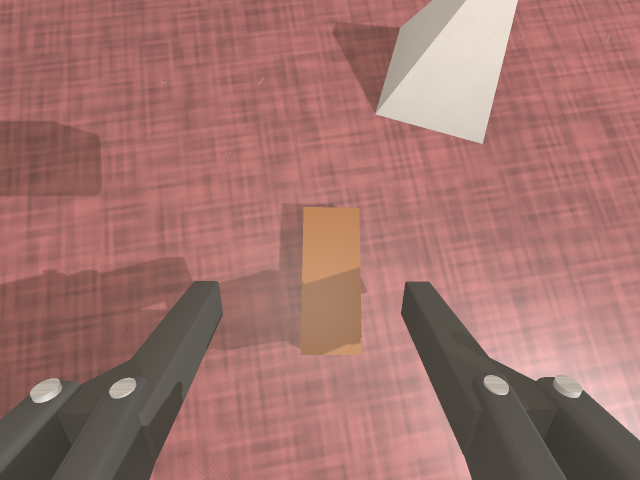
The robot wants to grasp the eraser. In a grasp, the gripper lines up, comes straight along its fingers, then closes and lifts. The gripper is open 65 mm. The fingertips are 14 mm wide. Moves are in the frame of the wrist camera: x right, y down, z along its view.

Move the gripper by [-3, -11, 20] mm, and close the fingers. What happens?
It's held firmly, and lifts cleanly.

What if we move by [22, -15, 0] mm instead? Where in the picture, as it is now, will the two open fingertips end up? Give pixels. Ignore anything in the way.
[283, 256] and [464, 257]

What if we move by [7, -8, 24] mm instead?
[255, 269] and [404, 269]

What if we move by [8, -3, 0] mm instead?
[243, 290] and [425, 290]
